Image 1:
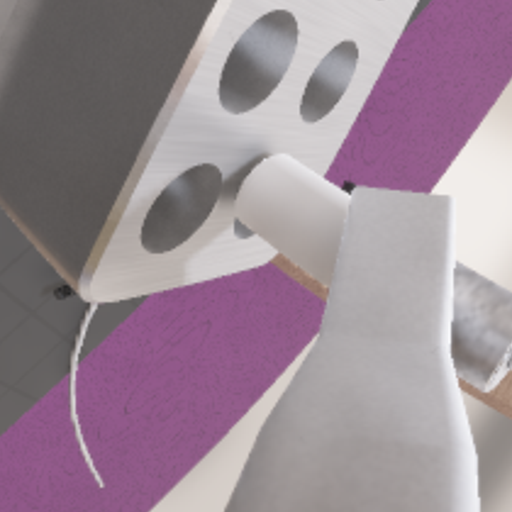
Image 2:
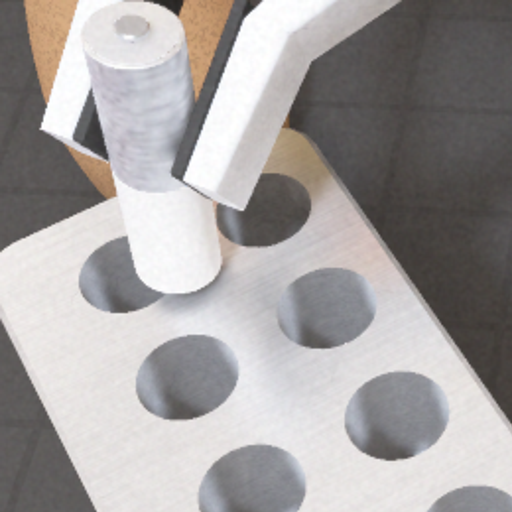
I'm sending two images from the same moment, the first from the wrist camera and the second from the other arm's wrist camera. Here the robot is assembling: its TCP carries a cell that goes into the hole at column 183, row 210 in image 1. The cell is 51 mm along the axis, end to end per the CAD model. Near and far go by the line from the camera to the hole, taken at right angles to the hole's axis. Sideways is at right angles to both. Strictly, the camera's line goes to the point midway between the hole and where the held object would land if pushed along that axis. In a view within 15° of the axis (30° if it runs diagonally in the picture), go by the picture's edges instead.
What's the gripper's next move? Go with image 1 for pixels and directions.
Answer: Swing the cell's rear end 10° farther from the camera, pivoting on its tip. Shift the cell 11 mm down in the image and 15 mm closer to the camera. Then guide it straight in.
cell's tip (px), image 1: (265, 188)
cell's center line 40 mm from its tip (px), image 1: (458, 317)
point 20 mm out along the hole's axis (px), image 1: (283, 288)
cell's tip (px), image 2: (178, 262)
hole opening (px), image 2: (263, 209)
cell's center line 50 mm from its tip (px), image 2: (132, 32)
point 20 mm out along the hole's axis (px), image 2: (232, 130)
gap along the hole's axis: 2 mm
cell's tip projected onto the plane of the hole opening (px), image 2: (182, 271)
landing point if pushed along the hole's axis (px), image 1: (255, 181)

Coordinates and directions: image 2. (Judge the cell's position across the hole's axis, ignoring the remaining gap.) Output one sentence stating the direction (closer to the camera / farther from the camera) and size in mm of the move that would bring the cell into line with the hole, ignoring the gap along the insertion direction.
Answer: Move it 7 mm farther from the camera.

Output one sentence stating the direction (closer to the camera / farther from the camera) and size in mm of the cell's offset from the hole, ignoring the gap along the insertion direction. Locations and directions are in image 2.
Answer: The cell is 7 mm closer to the camera.
